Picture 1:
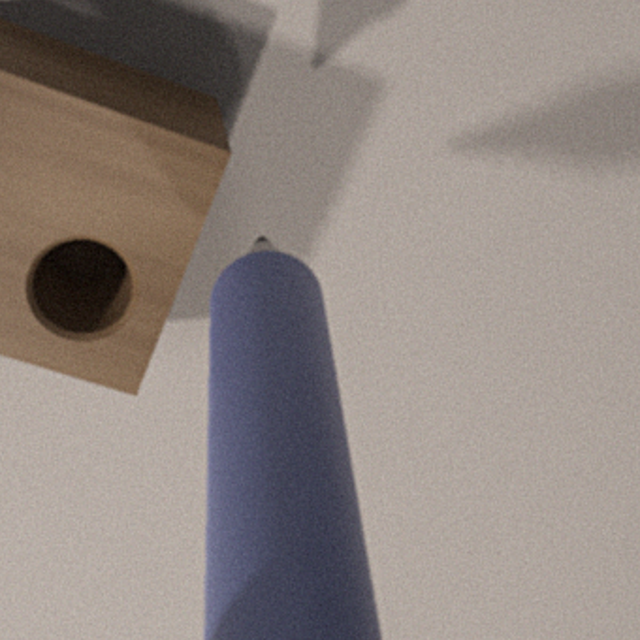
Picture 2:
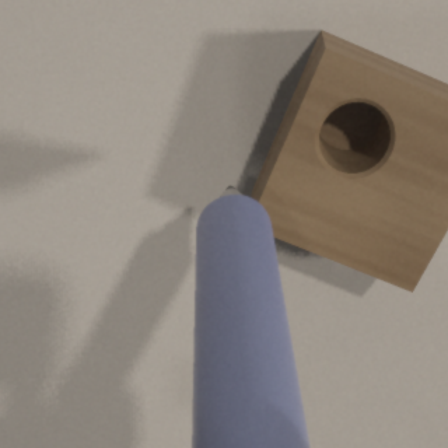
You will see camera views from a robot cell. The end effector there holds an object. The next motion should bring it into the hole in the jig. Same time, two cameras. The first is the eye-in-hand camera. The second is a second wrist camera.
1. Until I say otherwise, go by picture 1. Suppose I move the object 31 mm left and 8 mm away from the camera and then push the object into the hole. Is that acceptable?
Not yet. Swing the object's back end 4° right and 3° away from the camera, pivoting on its leading end. Then make that move, and push it straight in.

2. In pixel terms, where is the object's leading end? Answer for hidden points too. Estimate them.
(261, 241)

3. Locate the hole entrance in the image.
(82, 289)

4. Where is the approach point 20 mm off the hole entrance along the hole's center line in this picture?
(81, 339)

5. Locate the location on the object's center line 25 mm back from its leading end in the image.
(266, 296)

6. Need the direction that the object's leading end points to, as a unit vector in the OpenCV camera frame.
[0.02, -0.54, 0.84]

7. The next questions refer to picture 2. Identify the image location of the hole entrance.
(354, 139)

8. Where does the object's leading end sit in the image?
(230, 188)

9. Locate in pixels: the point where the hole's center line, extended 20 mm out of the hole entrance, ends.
(360, 160)

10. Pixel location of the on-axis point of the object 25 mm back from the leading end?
(233, 225)

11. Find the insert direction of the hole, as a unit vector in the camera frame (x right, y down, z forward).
[0.10, -0.50, 0.86]

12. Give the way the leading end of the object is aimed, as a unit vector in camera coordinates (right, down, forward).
[0.02, -0.54, 0.84]

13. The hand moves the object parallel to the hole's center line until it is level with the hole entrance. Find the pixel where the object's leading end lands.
(232, 180)

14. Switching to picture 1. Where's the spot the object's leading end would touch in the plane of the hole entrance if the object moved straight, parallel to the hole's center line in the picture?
(257, 224)
